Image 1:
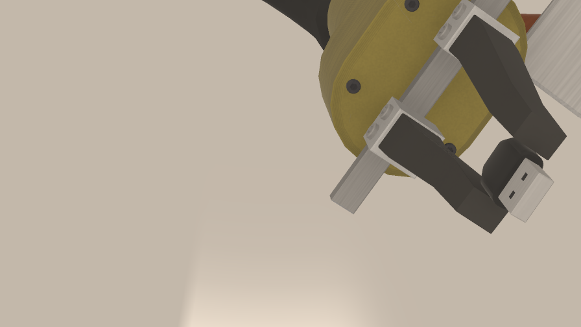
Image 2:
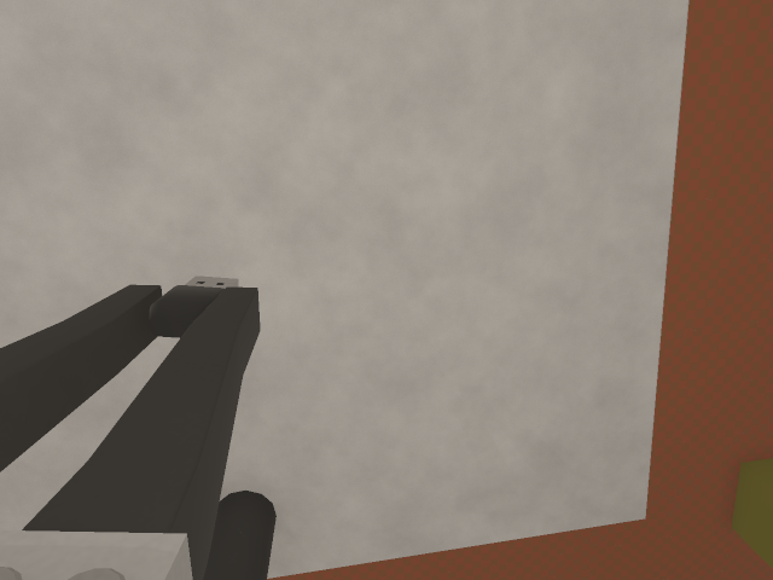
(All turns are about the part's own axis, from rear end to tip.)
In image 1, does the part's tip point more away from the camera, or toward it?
toward

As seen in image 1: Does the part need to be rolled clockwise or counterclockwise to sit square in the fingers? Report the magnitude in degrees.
clockwise, 3 deg
